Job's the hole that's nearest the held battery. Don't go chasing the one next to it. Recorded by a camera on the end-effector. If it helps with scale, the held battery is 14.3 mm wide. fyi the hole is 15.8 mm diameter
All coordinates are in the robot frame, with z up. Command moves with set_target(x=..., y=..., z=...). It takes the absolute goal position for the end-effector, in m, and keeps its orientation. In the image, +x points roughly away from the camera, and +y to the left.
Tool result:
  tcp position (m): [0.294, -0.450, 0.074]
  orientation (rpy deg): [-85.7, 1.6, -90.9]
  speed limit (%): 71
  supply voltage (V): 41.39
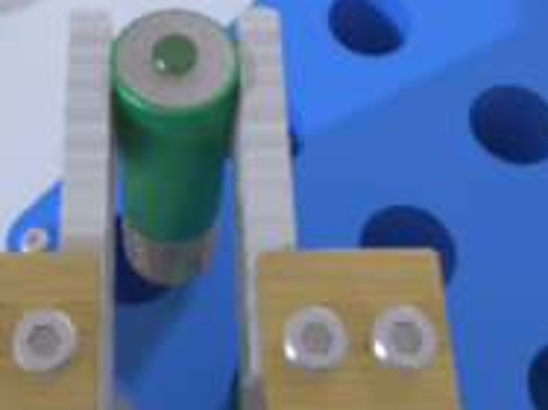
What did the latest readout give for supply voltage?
41.39 V

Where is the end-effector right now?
[0.294, -0.450, 0.074]

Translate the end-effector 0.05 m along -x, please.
set_target(x=0.244, y=-0.450, z=0.074)

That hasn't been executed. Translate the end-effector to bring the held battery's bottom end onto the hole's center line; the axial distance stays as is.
set_target(x=0.293, y=-0.444, z=0.074)
